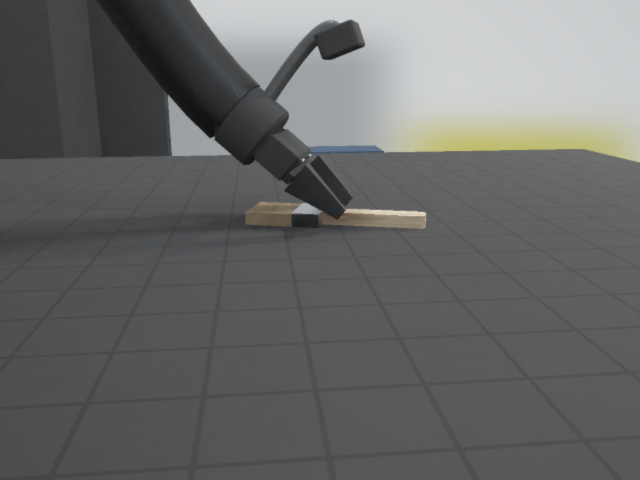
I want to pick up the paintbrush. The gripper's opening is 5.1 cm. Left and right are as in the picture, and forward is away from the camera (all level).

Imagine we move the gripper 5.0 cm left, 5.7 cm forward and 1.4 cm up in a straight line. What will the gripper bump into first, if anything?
Nothing
